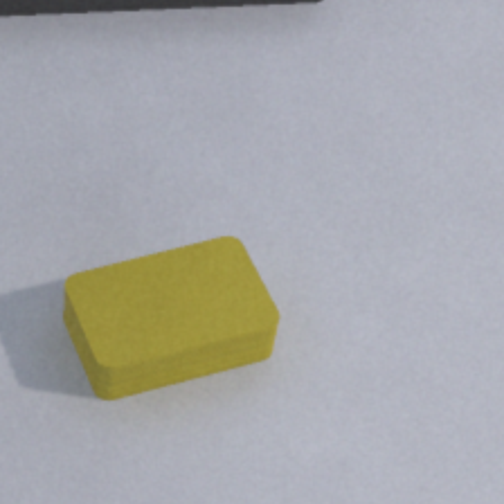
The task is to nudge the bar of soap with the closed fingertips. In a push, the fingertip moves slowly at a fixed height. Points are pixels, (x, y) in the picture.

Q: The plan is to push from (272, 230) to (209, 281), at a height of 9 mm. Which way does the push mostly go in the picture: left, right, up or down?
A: left

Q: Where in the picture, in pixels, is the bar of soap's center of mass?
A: (169, 317)

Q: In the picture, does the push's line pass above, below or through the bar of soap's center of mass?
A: Through it

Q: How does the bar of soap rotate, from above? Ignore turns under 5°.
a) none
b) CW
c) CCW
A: a
